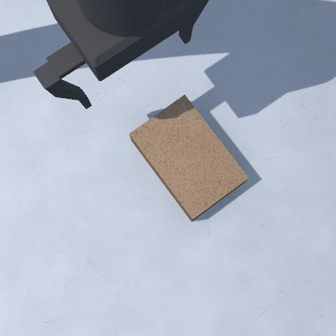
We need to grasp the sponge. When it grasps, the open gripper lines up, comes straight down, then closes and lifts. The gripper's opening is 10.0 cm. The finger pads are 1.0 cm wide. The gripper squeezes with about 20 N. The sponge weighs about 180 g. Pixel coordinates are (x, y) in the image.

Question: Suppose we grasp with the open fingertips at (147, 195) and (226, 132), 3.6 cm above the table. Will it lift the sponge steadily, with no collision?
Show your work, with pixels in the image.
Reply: Way in: clear.
Between the pads: nothing. They close 0.6 cm short of it.
Answer: No
